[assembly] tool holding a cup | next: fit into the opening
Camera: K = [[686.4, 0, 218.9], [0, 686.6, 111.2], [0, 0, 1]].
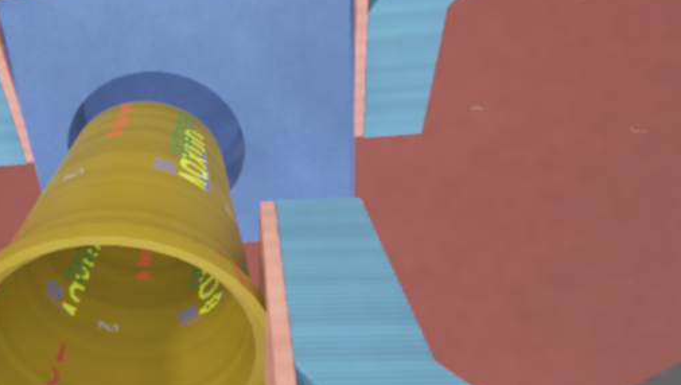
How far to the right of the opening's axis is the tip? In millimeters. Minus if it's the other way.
-0.9

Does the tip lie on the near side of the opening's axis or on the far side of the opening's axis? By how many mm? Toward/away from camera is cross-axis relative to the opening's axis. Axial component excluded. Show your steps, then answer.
Tip at (147, 168), opening at (156, 151)
Gap along the axis ≈ 9.4 mm
Pushed straight in, it lands at (153, 136)
Its miss has a component of 14.7 px to the near side
Scale that way ≈ 5.28 px/mm
Offset = 14.7 / 5.28 = 2.8 mm
Final answer: near side, 2.8 mm

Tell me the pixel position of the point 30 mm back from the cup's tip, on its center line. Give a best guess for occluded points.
(123, 317)

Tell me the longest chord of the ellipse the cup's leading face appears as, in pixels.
151 px

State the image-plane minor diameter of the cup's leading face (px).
126 px

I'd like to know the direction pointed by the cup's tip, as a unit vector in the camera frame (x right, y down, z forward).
[0.00, -0.47, 0.88]

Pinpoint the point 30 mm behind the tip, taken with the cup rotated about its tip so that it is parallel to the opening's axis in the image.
(122, 317)

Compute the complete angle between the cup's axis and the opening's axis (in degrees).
0 degrees
